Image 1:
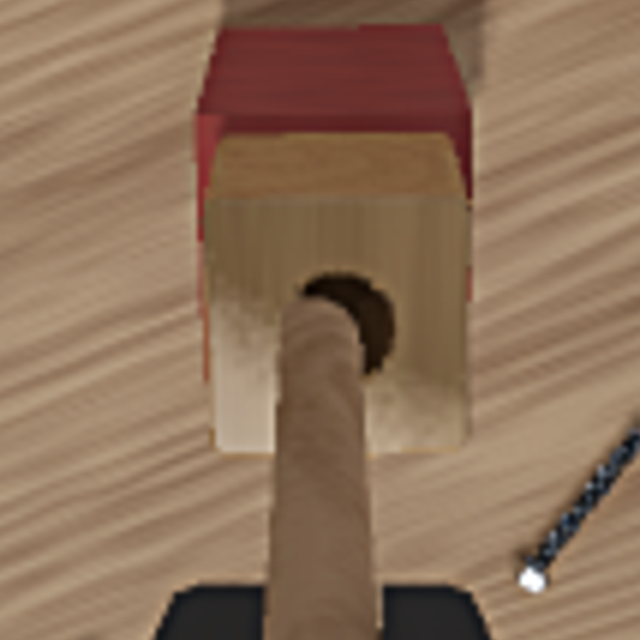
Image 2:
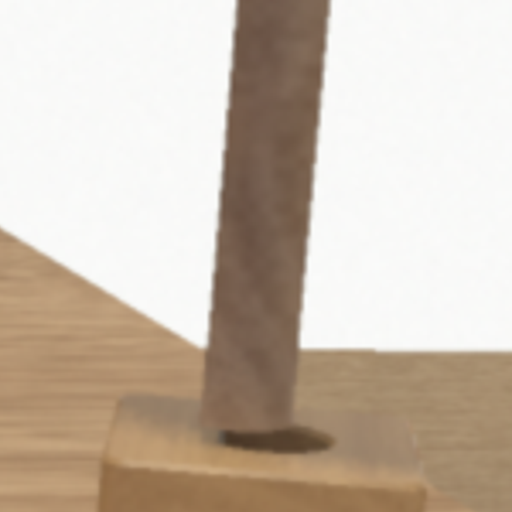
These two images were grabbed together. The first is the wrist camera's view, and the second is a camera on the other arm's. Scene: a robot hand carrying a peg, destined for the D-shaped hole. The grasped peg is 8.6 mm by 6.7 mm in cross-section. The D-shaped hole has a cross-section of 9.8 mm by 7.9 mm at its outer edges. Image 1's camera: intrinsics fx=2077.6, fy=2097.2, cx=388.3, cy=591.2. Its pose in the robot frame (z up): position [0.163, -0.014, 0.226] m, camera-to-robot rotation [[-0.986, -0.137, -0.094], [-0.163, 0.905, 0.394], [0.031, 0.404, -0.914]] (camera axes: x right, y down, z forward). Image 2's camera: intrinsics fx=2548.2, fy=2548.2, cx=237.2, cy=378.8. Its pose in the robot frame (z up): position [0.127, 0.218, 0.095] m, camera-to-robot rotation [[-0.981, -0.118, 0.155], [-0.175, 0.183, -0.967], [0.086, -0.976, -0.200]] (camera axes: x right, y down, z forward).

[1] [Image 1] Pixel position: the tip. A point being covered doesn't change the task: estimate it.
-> [310, 346]
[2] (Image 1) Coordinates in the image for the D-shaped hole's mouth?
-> [338, 330]
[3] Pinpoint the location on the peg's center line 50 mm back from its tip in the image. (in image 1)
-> [308, 581]
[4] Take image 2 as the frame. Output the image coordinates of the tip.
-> [234, 417]
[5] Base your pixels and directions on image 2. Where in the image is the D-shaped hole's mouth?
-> [265, 436]
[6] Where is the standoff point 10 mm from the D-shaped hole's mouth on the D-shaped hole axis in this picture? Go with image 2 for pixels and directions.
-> [277, 302]
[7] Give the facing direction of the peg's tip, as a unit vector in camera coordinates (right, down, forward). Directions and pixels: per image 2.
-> [-0.09, 0.98, 0.20]
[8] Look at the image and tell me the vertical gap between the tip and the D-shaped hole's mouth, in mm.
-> 1.4 mm
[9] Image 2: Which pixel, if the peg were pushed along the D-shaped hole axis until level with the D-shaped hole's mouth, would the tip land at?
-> [232, 436]
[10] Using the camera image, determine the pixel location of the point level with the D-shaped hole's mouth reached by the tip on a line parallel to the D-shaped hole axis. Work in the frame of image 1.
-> [310, 342]
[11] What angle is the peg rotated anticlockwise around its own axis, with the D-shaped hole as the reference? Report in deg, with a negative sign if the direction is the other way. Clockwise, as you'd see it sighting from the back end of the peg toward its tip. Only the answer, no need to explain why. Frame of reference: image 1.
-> -0.6
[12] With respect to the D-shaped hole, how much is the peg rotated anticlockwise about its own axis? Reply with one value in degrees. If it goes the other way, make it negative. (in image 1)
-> -0.6
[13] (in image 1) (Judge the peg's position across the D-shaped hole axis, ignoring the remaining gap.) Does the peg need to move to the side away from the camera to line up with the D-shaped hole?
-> No
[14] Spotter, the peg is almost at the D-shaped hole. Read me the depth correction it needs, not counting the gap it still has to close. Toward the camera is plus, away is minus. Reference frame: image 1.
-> +1.0 mm
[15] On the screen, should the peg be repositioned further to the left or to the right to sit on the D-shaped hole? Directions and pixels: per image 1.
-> It should be repositioned further to the right.
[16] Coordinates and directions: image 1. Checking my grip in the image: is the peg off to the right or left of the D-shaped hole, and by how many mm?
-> Left, 2.4 mm
